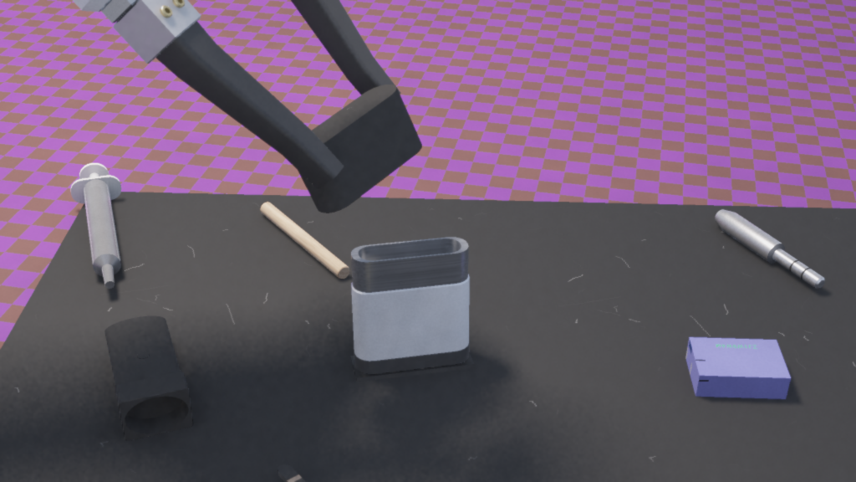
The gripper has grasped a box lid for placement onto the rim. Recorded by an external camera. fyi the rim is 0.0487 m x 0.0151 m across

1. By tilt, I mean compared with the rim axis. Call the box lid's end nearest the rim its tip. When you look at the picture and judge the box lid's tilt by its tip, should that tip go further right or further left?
The tip should go further left.
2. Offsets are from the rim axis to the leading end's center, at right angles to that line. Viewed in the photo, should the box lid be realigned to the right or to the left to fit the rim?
Right
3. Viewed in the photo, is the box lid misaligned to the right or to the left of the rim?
Left
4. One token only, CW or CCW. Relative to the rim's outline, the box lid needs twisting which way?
CW
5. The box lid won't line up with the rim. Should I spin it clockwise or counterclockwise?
Spin it 30° clockwise.
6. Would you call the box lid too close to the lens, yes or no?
Yes
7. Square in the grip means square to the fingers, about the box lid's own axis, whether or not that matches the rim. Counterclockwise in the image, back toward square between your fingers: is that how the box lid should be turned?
Yes
